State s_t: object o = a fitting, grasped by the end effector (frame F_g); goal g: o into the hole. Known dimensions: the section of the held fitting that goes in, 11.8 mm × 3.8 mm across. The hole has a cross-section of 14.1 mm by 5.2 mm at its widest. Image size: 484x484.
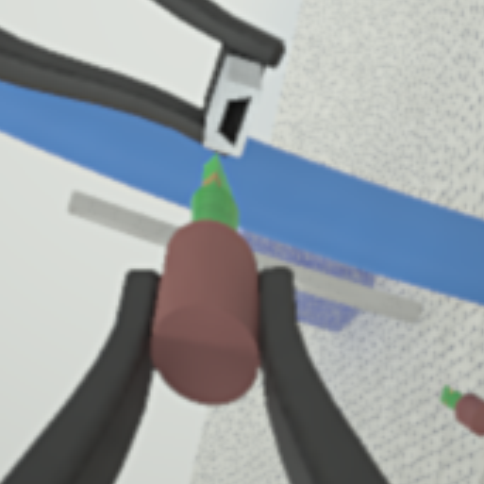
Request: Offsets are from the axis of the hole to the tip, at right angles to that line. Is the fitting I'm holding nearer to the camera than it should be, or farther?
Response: It's farther than it should be.
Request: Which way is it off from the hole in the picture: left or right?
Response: Left
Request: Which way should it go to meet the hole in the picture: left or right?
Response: Right
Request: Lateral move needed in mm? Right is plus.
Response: 2.8 mm
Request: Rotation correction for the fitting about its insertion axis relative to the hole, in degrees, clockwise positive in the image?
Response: +36
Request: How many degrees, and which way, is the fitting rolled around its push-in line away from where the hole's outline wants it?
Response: 36° counterclockwise.
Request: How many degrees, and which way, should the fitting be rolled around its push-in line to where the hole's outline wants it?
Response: 36° clockwise.
